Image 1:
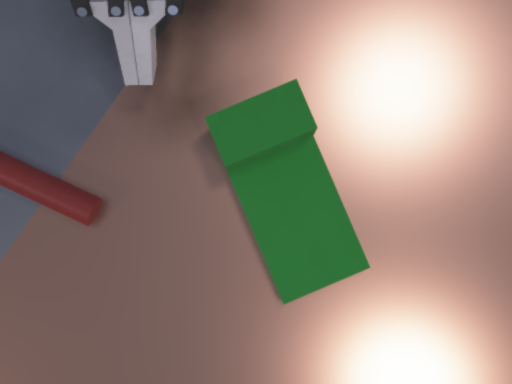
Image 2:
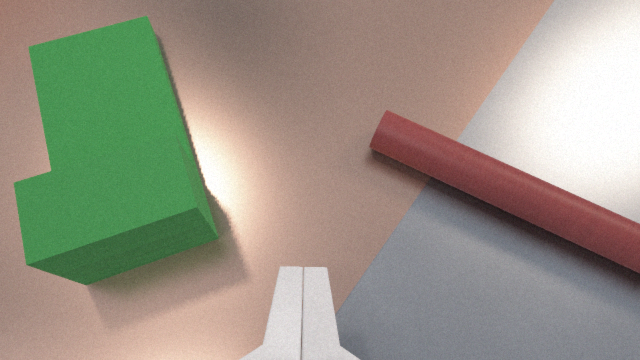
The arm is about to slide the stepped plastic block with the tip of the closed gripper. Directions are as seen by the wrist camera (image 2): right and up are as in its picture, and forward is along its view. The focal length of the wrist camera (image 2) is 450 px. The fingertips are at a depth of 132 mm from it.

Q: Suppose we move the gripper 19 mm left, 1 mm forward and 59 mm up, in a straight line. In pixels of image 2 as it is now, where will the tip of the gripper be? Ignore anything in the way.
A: (237, 94)

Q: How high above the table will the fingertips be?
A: 48 mm

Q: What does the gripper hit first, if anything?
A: Nothing
